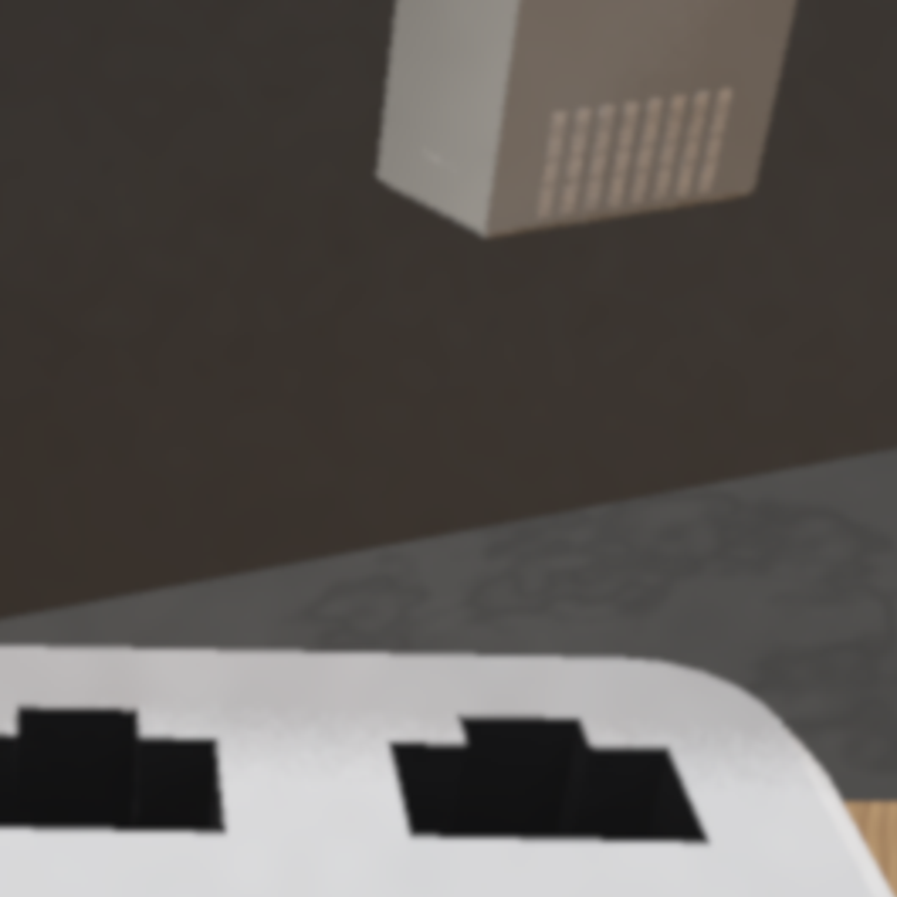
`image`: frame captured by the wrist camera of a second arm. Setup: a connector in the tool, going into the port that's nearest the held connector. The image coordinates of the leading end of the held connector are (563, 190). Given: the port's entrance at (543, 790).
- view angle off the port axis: 56.5 degrees
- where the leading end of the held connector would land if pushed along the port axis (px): (472, 730)
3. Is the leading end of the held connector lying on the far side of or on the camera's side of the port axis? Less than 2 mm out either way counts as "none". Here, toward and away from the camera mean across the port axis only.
far side
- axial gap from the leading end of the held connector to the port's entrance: 23 mm
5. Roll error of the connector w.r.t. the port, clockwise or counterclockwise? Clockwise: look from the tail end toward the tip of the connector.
counterclockwise
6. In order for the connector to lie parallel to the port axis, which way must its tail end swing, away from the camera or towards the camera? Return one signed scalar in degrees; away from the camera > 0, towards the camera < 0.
0.0
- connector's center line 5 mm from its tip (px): (587, 45)
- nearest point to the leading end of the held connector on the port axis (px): (654, 233)
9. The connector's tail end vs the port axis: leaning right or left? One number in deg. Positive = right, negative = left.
0.0
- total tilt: 0.0 degrees
